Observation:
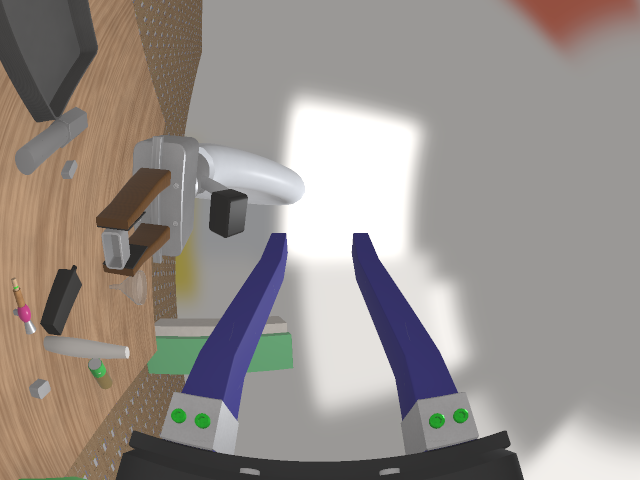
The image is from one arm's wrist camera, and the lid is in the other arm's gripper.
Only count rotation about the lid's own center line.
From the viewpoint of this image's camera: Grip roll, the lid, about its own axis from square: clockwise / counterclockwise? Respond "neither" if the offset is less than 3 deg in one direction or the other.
neither
